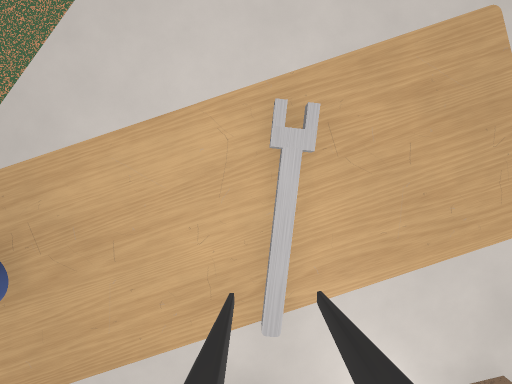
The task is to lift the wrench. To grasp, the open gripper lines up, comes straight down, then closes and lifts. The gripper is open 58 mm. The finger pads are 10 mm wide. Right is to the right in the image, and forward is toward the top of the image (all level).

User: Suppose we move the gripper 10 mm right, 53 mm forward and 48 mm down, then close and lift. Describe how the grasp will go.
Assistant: It's held firmly, and lifts cleanly.

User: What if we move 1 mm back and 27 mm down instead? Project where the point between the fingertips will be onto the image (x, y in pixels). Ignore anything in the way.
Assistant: [272, 280]

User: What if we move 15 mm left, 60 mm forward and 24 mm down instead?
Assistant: [253, 207]

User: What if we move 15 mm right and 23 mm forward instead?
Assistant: [297, 265]

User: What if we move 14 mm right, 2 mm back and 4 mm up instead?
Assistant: [296, 303]

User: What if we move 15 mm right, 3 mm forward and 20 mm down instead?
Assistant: [291, 279]

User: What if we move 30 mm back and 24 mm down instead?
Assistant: [272, 317]
